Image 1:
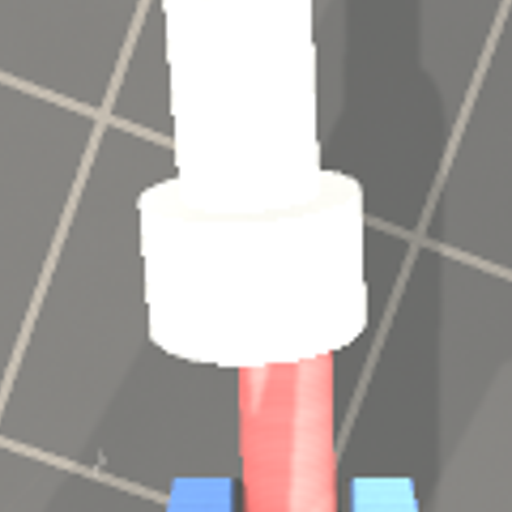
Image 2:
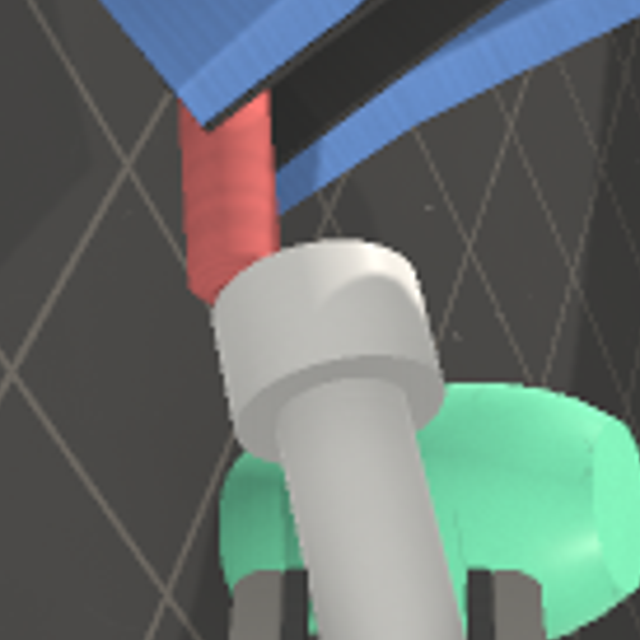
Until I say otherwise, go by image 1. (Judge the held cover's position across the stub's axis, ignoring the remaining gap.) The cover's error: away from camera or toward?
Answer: Toward the camera.

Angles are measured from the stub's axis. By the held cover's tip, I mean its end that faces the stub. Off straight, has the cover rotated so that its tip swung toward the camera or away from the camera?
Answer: Away from the camera

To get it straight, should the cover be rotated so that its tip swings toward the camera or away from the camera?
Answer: Toward the camera

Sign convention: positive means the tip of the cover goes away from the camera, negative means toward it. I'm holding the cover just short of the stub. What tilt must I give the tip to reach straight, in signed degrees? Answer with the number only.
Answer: -6

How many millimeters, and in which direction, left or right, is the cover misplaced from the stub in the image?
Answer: 2.5 mm, left
